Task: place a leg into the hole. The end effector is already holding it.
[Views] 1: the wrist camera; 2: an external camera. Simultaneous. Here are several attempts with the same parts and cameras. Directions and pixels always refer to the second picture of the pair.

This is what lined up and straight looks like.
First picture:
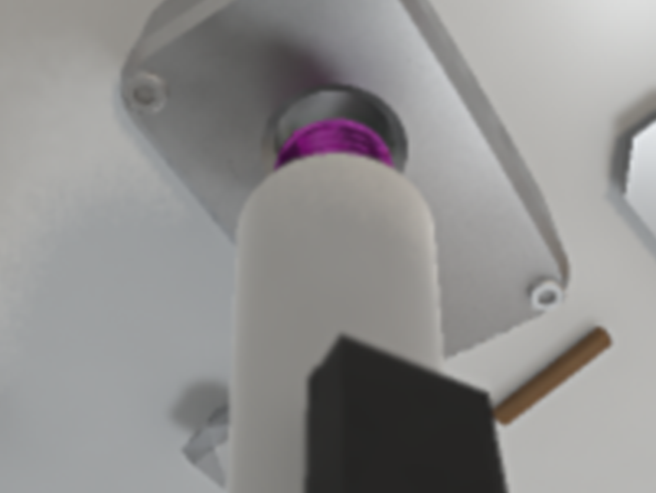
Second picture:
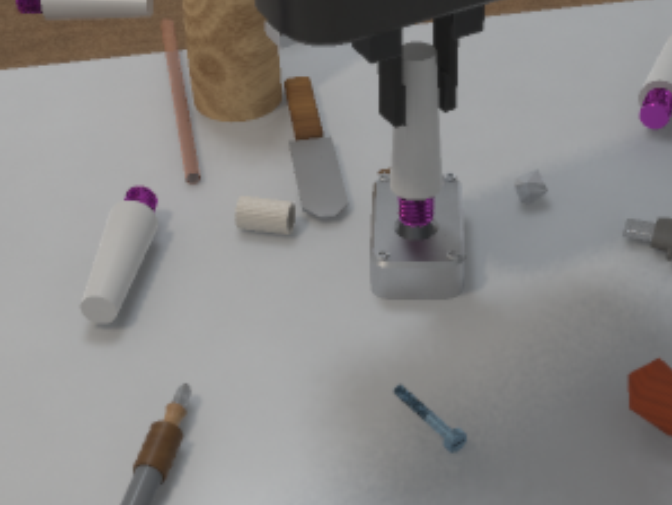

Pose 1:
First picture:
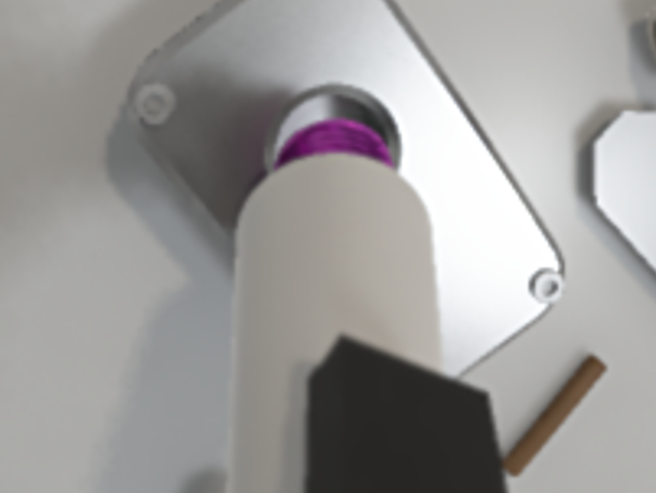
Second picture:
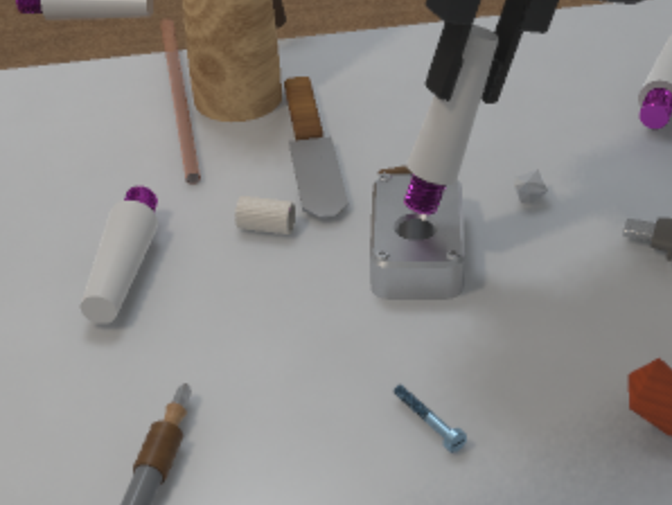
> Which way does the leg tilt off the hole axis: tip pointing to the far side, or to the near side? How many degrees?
10° to the near side
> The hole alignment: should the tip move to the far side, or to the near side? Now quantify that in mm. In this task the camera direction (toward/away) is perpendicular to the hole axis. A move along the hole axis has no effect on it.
0.9 mm to the far side
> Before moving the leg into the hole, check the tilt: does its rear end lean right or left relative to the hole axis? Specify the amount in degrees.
17° right
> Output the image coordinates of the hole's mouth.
(416, 226)
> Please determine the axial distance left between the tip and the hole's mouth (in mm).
11.7
